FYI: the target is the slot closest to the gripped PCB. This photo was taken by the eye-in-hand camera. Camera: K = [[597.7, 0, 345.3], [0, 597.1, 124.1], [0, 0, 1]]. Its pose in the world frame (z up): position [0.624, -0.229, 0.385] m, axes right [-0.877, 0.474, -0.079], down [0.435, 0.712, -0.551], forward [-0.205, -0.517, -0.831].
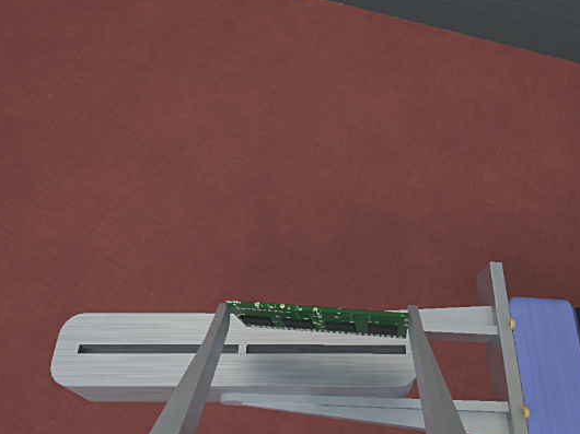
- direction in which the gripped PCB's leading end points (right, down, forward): [0.06, 0.50, 0.86]

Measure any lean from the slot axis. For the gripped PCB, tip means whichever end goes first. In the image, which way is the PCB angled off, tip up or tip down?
Tip up

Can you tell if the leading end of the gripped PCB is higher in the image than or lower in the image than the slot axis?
higher

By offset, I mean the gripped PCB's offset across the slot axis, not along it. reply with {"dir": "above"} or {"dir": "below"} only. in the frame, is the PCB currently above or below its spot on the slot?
{"dir": "above"}
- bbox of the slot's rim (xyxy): [245, 344, 406, 353]

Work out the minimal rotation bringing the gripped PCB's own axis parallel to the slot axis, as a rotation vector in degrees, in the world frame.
[2, -6, 0]

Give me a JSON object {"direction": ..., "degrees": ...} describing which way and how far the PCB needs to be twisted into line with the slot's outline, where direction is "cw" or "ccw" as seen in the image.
{"direction": "ccw", "degrees": 5}

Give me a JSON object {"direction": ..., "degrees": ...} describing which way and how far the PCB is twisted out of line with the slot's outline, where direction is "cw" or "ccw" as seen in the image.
{"direction": "cw", "degrees": 5}

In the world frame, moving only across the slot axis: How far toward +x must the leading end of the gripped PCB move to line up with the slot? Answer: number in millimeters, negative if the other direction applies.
+1.5
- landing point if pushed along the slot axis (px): (326, 339)

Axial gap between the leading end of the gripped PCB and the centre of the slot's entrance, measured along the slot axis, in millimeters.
Unclear from nearly end-on: roughly 9 to 34 mm. A look from the side would settle it.

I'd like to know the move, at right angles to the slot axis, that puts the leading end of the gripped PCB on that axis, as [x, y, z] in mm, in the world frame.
[1.5, 3.0, 0.1]

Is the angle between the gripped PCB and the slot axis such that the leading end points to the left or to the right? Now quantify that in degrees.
right, 4 degrees

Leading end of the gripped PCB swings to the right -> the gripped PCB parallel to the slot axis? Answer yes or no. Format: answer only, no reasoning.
no

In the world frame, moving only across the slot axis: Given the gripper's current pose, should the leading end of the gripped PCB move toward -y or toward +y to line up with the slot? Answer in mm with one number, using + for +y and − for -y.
+3.0
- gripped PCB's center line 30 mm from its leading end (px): (316, 310)

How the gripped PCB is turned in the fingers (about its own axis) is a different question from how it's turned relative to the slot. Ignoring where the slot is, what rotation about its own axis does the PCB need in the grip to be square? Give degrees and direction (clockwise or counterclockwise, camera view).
4° counterclockwise

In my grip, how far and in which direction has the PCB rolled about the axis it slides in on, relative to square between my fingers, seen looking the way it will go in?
4° clockwise
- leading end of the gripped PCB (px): (325, 330)
